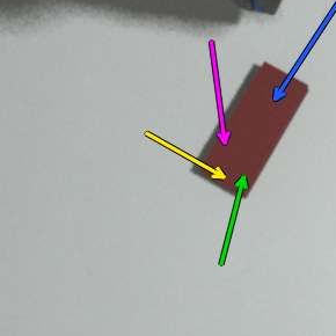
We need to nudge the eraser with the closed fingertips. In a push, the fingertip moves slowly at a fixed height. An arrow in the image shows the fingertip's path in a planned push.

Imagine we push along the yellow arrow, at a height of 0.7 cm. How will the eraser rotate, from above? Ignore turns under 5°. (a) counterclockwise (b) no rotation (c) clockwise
a
